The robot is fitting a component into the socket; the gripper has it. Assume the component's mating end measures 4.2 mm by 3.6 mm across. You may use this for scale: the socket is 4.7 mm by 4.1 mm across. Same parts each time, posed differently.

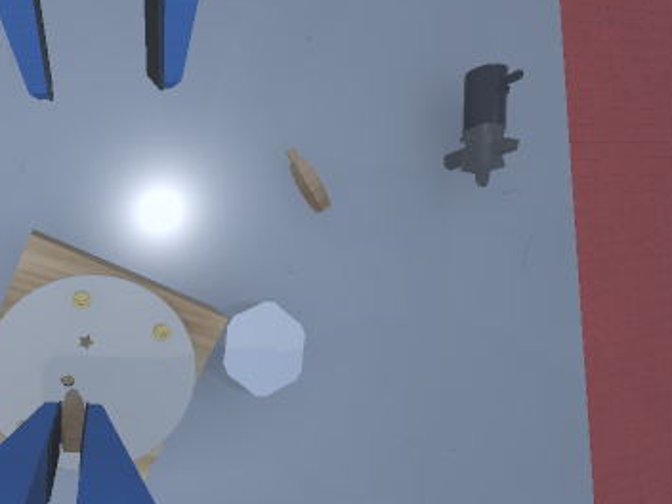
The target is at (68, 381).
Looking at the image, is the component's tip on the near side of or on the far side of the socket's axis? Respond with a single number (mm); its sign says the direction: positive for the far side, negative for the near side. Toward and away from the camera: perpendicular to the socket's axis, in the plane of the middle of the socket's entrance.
+1
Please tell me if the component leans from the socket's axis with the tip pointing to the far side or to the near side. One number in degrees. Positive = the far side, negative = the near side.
-1
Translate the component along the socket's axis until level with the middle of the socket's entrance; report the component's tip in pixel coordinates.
(72, 382)
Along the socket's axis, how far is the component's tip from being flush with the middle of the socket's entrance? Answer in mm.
8 mm

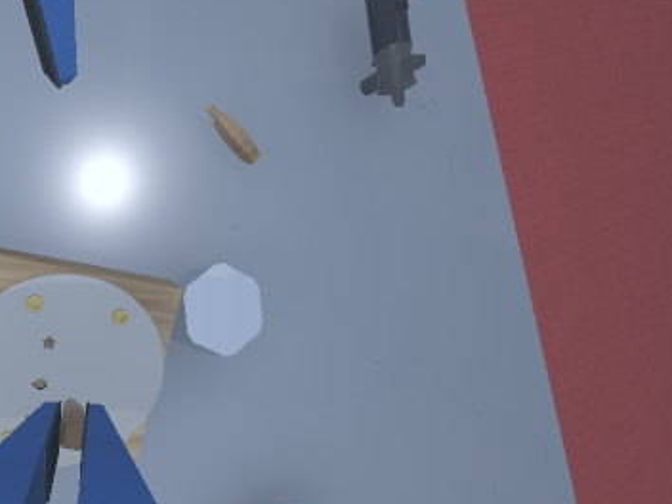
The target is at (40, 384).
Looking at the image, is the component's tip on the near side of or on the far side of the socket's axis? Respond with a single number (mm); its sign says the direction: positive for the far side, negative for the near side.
+3
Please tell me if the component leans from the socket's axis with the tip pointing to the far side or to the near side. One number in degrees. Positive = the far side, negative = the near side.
+10
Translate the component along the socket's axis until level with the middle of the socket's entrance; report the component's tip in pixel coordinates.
(67, 387)
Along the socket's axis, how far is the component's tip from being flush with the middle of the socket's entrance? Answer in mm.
11 mm

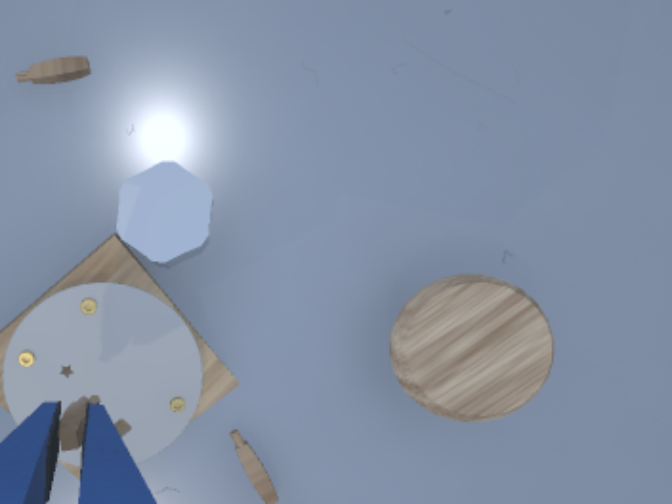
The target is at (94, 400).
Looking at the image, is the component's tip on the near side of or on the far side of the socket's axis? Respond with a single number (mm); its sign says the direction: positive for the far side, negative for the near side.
-7
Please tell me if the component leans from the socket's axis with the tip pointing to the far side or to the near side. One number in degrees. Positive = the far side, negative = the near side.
+4
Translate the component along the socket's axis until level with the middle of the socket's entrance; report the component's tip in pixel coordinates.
(86, 380)
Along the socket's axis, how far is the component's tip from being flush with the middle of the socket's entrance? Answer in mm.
18 mm

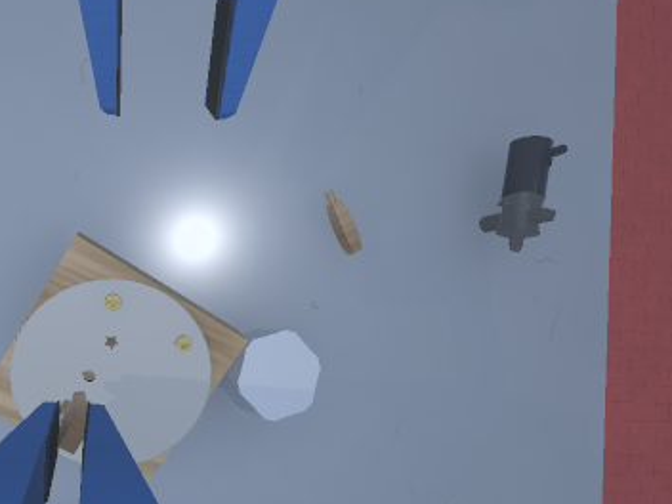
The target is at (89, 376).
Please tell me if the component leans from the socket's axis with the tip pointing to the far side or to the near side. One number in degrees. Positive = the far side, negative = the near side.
-1
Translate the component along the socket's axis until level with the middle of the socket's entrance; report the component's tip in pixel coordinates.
(83, 376)
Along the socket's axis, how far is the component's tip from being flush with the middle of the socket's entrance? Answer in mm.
16 mm
